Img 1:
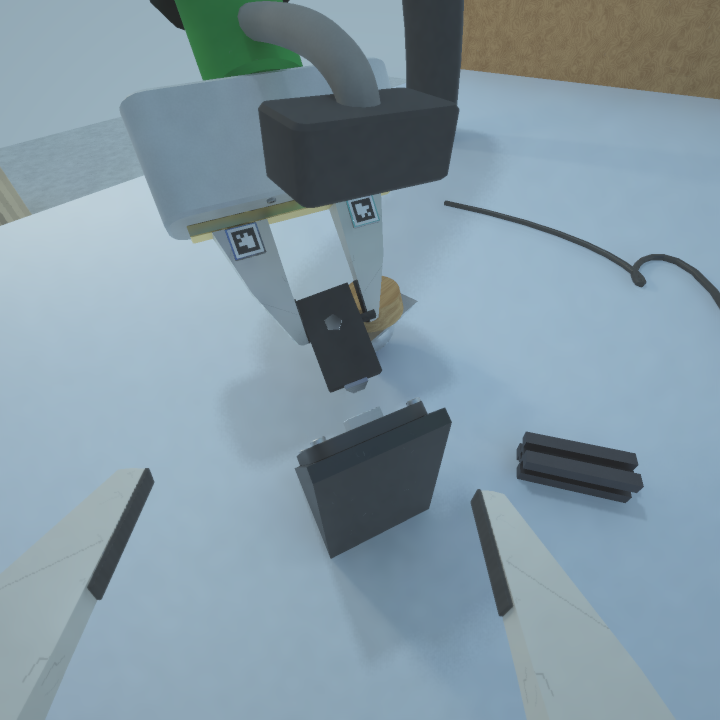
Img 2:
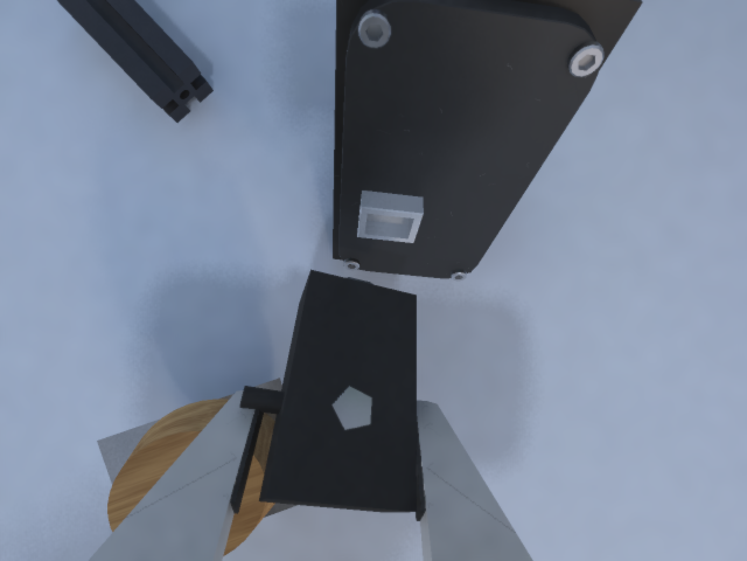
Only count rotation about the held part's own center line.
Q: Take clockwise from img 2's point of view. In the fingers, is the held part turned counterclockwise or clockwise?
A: clockwise
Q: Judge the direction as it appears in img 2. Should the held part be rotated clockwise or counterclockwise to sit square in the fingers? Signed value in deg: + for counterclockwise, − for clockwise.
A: 13
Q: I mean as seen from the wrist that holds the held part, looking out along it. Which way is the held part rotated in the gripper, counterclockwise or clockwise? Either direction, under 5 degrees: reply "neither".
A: clockwise
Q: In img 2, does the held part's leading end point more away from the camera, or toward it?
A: away
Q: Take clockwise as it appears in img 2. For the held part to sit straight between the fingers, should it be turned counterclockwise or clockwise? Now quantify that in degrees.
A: counterclockwise, 13 degrees
